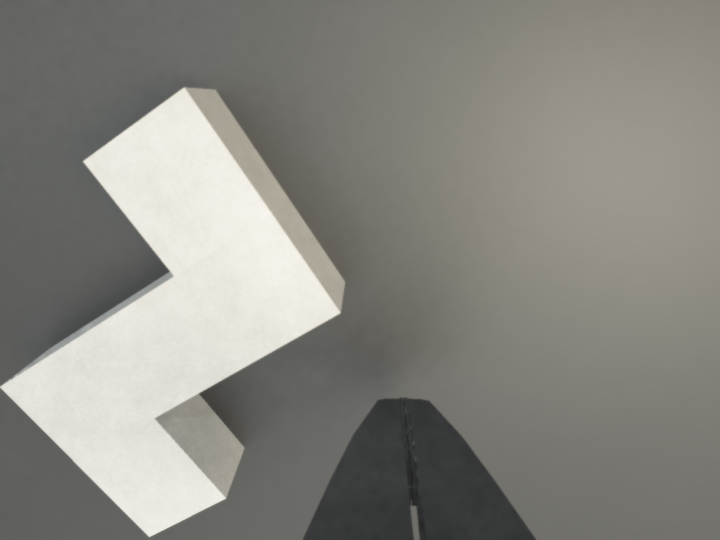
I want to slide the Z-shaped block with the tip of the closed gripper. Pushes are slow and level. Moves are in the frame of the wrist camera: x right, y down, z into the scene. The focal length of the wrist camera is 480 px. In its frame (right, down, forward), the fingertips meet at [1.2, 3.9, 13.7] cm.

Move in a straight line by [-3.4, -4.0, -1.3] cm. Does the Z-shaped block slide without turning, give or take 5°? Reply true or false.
false
